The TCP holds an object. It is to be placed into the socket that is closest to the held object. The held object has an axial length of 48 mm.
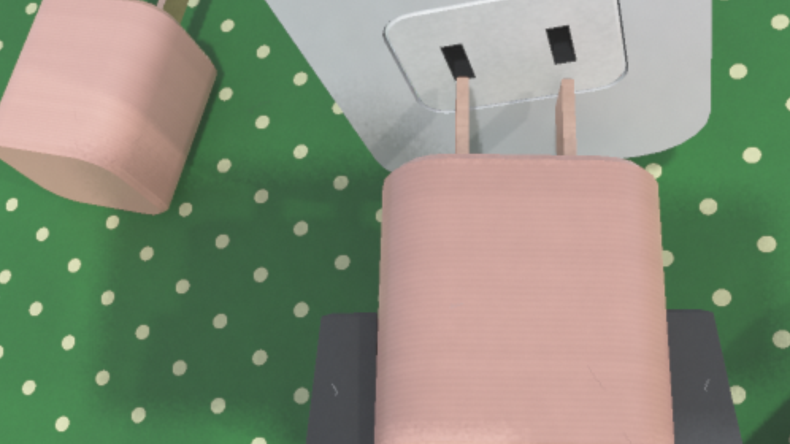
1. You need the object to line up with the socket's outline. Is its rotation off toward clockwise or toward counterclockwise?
It's off toward clockwise.
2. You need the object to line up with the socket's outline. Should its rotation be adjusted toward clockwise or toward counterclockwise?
It should be adjusted toward counterclockwise.
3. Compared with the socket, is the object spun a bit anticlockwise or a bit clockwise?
clockwise
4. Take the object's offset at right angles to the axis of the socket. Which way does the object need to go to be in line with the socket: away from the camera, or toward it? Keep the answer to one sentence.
It needs to go toward the camera.
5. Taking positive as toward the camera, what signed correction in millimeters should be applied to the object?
+3.9 mm
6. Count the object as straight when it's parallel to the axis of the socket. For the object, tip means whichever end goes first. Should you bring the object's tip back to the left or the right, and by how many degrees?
The left, 2°
